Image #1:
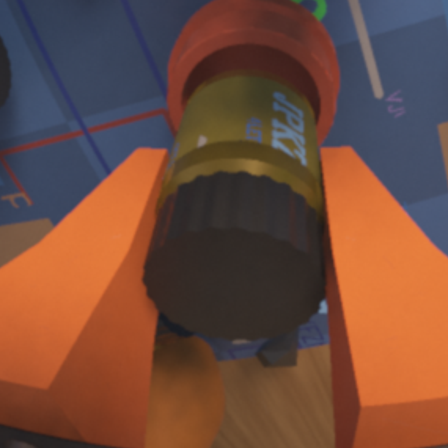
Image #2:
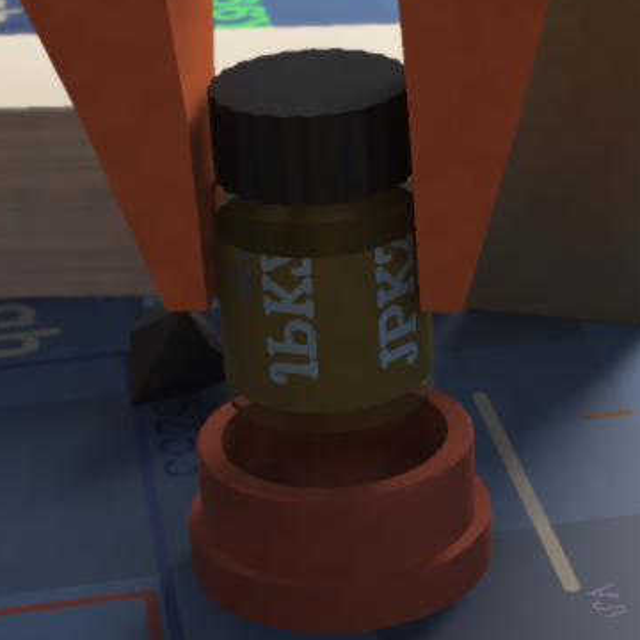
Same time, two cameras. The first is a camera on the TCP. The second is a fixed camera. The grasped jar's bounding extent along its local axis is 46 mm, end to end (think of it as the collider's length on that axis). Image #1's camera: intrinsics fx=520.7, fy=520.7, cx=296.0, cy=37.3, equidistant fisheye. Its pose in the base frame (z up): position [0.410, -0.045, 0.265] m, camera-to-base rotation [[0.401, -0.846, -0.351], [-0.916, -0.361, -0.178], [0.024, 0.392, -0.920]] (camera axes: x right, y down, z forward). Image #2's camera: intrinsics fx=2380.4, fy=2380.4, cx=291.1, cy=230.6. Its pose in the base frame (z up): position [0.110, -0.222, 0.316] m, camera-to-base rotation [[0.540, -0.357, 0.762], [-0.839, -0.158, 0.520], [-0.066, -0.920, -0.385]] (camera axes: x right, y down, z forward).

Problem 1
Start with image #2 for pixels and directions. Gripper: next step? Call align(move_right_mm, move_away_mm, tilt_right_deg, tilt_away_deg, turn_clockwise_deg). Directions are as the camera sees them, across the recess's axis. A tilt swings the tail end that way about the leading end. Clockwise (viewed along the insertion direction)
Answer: align(0.1, 0.6, 0, 0, 0)
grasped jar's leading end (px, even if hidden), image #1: (249, 123)
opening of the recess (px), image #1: (250, 107)
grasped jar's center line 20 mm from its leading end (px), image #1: (243, 182)
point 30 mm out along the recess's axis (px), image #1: (241, 195)
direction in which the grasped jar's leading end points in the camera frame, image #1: [-0.02, -0.39, 0.92]
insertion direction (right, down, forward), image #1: [-0.02, -0.39, 0.92]
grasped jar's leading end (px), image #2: (331, 398)
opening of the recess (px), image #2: (334, 432)
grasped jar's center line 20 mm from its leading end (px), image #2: (322, 263)
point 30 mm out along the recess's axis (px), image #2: (320, 231)
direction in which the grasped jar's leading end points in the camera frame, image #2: [0.07, 0.92, 0.39]
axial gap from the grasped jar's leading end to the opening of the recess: 6 mm
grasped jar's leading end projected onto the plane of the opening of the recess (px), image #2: (333, 434)
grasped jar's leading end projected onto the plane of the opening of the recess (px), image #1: (250, 110)
